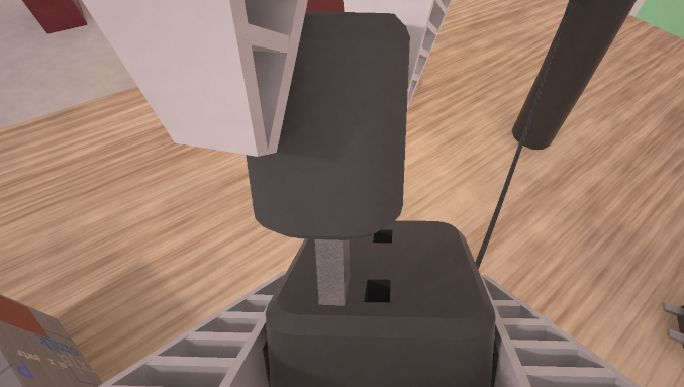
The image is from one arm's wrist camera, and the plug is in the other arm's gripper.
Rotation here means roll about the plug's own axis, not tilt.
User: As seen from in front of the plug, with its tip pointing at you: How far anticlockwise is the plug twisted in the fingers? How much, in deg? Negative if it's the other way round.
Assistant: -17.4
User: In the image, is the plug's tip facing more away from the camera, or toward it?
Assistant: away
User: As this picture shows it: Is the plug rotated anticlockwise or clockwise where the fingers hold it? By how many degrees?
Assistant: 17.4° anticlockwise
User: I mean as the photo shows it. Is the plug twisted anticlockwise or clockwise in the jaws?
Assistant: anticlockwise
